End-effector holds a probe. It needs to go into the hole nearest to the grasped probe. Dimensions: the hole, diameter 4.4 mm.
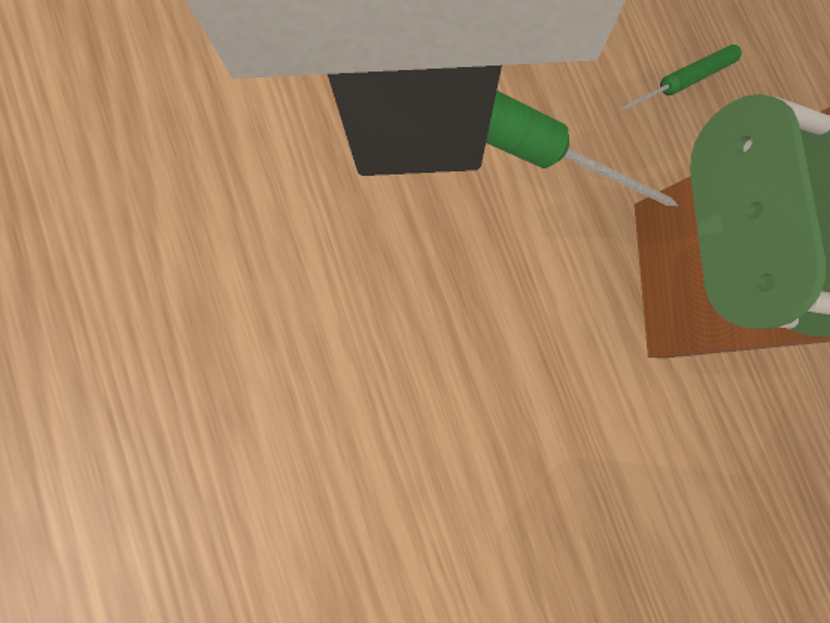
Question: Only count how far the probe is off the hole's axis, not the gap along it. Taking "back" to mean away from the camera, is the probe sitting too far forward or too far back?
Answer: too far forward
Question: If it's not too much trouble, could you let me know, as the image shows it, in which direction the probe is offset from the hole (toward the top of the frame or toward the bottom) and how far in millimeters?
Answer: Toward the bottom of the frame, 2.8 mm
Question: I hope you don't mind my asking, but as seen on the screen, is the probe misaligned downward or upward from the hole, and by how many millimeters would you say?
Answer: Downward, 2.8 mm
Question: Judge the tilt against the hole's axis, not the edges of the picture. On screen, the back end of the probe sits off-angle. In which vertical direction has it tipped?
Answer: Up
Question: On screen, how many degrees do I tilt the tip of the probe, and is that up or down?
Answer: 9.1°, up
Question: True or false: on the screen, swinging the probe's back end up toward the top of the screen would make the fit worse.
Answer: True
